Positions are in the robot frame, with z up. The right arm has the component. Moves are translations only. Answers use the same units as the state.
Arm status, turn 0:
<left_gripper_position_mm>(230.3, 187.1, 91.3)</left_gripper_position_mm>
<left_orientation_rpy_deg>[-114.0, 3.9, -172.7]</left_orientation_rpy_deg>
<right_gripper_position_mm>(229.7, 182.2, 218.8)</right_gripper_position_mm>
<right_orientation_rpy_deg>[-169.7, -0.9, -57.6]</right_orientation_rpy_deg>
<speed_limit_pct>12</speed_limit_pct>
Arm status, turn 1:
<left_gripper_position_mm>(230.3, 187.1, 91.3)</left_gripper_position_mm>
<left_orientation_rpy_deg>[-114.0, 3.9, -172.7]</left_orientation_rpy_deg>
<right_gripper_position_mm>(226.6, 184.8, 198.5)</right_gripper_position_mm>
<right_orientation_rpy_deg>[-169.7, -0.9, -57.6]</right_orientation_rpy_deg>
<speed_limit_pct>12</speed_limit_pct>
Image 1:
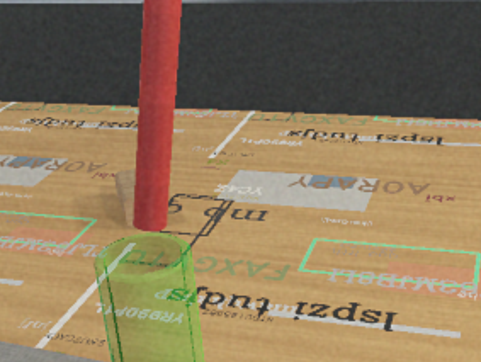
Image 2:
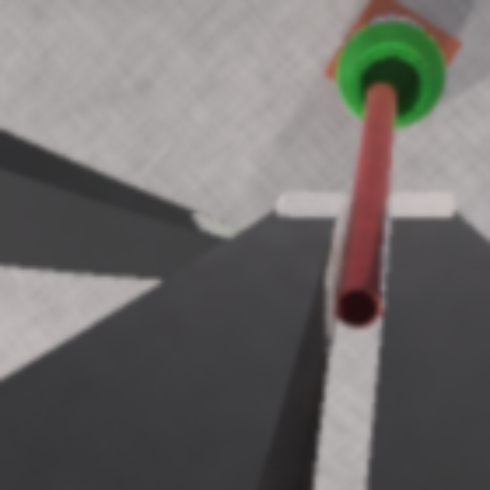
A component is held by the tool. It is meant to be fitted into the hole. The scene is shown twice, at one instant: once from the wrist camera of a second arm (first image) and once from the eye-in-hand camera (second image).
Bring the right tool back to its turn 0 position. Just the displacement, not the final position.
(3.1, -2.6, 20.3)

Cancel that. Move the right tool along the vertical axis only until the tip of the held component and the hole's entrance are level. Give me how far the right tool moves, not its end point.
(0.0, 0.0, -5.1)
